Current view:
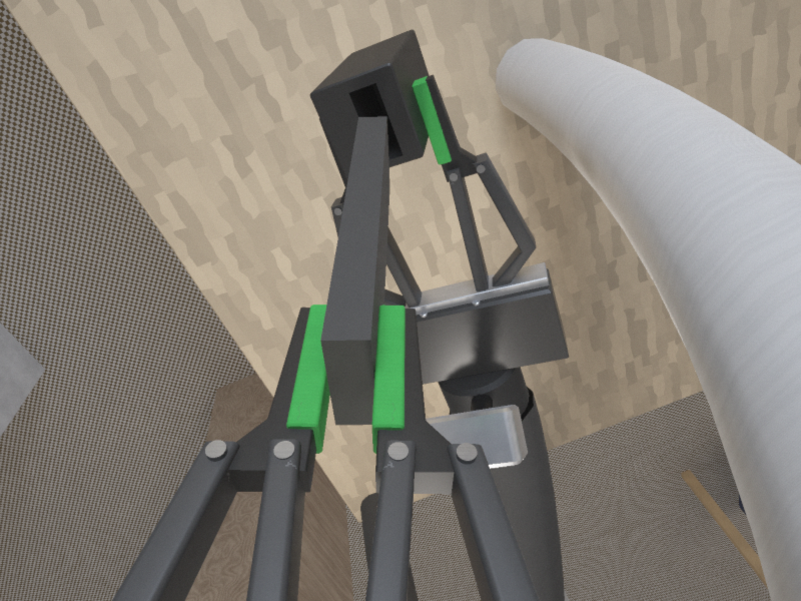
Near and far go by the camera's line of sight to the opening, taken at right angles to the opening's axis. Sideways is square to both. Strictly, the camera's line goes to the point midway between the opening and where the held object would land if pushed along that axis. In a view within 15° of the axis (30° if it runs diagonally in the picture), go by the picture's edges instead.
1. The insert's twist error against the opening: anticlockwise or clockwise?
The twist error is clockwise.
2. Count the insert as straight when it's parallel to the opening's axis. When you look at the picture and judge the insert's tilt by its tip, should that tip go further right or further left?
The tip should go further right.
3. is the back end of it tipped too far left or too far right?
right
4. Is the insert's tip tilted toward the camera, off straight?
Yes.
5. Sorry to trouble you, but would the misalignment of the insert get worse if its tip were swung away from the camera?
No
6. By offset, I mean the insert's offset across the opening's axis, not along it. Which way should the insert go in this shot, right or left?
It should go left.
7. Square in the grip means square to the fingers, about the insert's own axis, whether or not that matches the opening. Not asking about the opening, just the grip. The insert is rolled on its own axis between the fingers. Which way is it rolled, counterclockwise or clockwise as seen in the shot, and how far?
Counterclockwise, 2°
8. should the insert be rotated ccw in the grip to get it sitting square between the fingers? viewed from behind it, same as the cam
no
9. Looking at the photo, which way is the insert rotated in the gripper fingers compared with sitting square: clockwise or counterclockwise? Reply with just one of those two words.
counterclockwise
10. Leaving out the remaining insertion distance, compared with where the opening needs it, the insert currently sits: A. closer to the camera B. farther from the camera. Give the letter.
B
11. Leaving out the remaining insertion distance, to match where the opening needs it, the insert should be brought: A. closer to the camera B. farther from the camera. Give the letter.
A
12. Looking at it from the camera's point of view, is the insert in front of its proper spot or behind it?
behind
